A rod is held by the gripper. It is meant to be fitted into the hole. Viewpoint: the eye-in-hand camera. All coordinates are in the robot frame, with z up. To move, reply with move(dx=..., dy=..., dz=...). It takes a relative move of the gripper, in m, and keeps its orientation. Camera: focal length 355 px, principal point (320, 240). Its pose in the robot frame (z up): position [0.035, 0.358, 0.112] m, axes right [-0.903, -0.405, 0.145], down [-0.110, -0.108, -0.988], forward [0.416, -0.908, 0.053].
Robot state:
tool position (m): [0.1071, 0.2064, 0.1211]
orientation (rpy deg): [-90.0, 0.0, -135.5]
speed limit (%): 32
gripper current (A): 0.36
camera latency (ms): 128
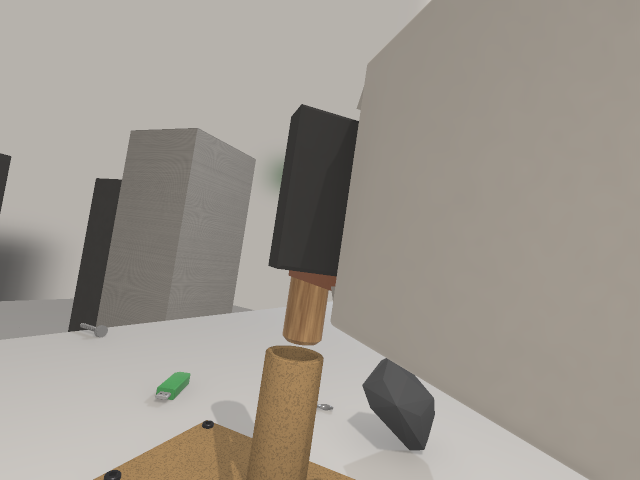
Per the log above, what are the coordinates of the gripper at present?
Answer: [0.1071, 0.2064, 0.1211]
